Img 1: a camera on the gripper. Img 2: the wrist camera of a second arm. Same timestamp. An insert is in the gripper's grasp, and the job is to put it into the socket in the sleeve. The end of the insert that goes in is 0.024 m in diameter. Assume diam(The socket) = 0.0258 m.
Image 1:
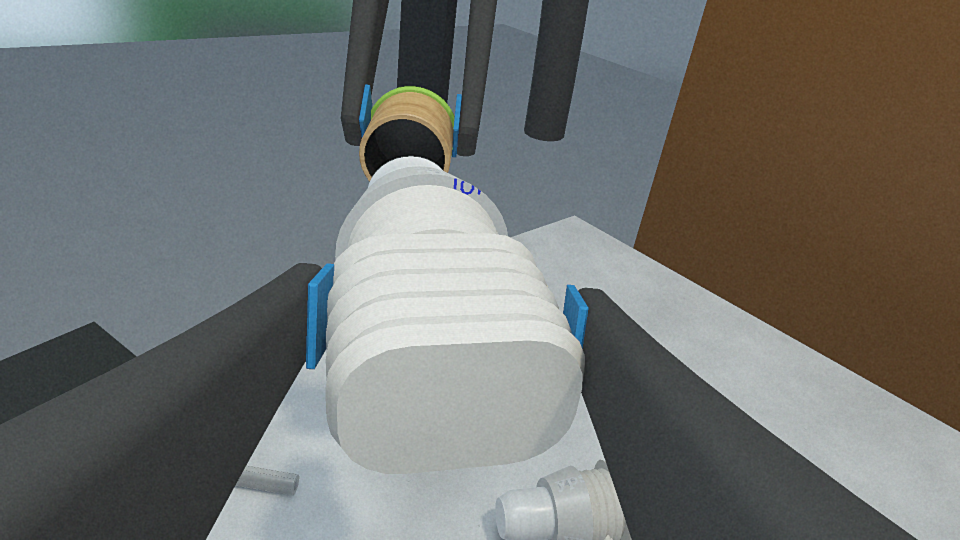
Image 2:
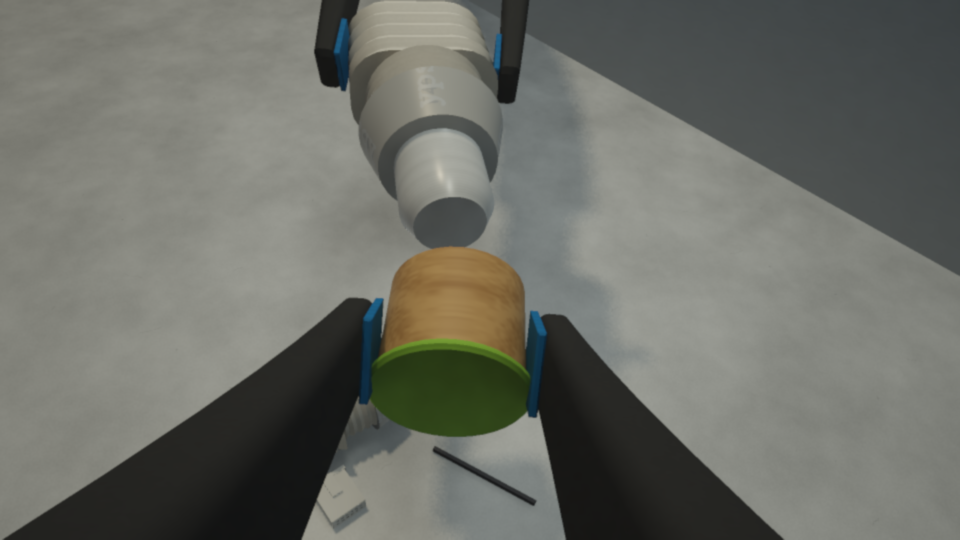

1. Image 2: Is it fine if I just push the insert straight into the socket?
Not yet. Tilt the insert's tail end 12.0 degrees to the right, pivoting on its tip. Shift the insert 3.3 mm to the right. Then slide it straight in.
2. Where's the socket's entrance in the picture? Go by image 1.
(404, 158)
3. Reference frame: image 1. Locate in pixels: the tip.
(407, 188)
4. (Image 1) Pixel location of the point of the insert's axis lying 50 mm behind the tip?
(430, 280)
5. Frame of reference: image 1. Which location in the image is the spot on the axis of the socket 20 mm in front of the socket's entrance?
(397, 183)
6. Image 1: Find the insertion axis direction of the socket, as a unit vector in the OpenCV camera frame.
[0.01, -0.52, 0.85]
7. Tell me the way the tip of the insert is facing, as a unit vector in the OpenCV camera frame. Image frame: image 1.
[-0.20, -0.52, 0.83]
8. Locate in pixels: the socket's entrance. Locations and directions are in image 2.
(458, 292)
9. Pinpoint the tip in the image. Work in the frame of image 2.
(450, 225)
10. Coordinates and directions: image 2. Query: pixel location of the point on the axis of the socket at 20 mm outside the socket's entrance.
(463, 230)
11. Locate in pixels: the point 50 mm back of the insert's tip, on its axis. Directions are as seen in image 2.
(427, 109)
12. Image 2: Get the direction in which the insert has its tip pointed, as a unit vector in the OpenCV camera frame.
[0.17, 0.73, -0.66]
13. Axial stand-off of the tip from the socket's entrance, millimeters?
21.9 mm
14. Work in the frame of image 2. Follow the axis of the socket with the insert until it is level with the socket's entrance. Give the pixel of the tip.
(443, 292)
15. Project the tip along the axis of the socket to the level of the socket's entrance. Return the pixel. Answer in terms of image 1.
(415, 160)
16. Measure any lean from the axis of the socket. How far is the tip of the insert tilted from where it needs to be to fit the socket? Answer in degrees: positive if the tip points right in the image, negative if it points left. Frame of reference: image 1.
-11.6°
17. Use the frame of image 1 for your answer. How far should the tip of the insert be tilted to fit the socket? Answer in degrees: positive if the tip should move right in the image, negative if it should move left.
+11.6°
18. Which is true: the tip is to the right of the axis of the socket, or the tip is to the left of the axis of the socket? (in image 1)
right
